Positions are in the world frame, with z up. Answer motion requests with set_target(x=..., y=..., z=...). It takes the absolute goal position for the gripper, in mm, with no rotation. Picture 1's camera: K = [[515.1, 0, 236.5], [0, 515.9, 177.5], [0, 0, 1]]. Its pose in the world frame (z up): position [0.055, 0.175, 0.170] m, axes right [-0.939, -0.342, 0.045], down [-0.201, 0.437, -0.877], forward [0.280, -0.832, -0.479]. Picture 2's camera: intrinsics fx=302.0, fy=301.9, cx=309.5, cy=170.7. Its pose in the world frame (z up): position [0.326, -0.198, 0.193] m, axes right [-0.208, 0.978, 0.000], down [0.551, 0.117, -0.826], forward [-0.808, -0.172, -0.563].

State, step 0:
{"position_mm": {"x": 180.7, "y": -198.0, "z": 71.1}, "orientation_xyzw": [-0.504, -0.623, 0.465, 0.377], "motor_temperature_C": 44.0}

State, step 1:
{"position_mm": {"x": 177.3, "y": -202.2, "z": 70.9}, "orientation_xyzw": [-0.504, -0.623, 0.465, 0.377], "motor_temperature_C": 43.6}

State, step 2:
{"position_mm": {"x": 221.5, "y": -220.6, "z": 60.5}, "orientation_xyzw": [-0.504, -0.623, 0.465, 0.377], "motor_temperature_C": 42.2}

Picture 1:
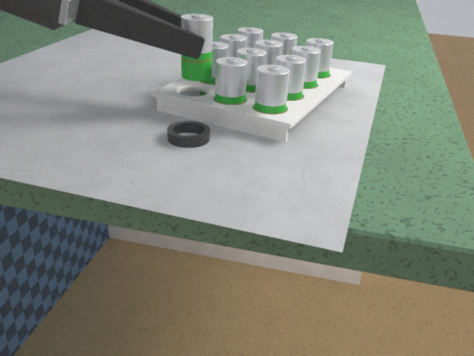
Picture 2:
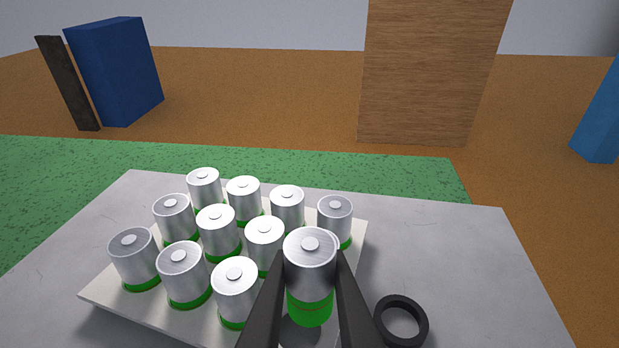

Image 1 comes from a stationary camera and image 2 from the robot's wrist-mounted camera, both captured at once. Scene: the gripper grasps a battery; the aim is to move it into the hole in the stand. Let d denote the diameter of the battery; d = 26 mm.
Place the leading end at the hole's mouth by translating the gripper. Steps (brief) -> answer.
Now at {"x": 221.5, "y": -220.6, "z": 60.5}
Move by {"x": 6.0, "y": -5.7, "z": -15.2}
x: 221.5 + 6.0 = 227.5
y: -220.6 - 5.7 = -226.3
z: 60.5 - 15.2 = 45.3
Answer: set_target(x=227.5, y=-226.3, z=45.3)

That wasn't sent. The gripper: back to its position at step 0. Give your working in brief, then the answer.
Now at {"x": 221.5, "y": -220.6, "z": 60.5}
Move by {"x": -40.8, "y": 22.6, "z": 10.6}
x: 221.5 - 40.8 = 180.7
y: -220.6 + 22.6 = -198.0
z: 60.5 + 10.6 = 71.1
Answer: set_target(x=180.7, y=-198.0, z=71.1)

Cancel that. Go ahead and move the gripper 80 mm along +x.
set_target(x=301.5, y=-220.6, z=60.5)
